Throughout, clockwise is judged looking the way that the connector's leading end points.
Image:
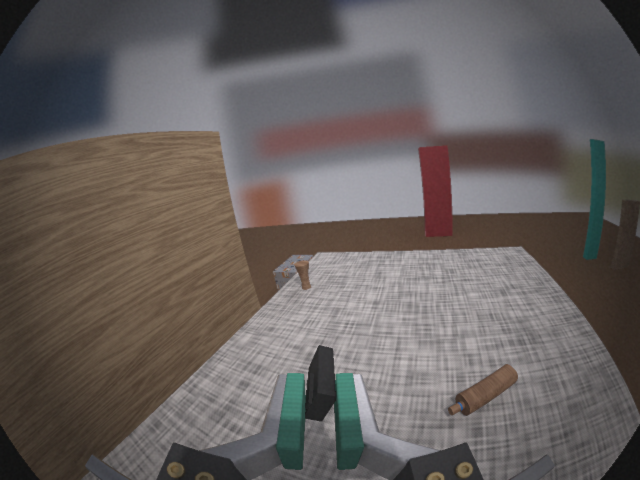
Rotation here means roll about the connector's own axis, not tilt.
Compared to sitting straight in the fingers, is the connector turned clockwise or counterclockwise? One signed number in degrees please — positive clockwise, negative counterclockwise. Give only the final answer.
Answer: 18

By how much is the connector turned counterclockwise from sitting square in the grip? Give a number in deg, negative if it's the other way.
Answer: -18
